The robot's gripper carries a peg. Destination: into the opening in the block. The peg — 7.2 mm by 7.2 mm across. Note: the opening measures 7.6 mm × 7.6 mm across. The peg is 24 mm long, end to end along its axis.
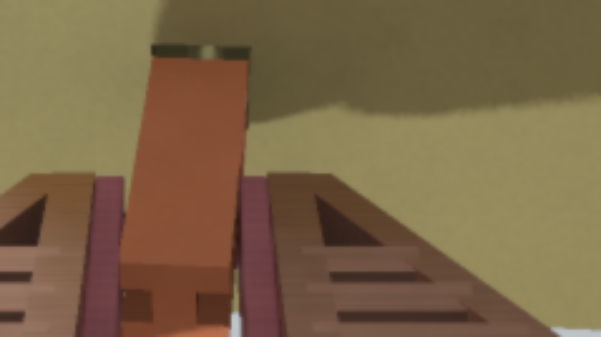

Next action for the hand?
It's lined up and straight, so guide it straight in.
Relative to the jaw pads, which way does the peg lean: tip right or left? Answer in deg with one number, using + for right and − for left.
4
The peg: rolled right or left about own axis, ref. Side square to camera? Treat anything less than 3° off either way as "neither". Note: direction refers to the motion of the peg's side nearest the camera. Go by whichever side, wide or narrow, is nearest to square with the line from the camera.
Left
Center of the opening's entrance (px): [200, 87]
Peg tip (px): [200, 99]
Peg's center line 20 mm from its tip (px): [179, 265]
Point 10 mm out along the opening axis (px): [191, 163]
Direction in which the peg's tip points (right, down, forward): [0.08, -0.63, 0.77]
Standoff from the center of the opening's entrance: 1.8 mm
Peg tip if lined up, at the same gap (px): [199, 100]
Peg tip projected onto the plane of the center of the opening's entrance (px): [201, 86]
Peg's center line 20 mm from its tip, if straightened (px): [179, 265]
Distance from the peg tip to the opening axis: 0.1 mm
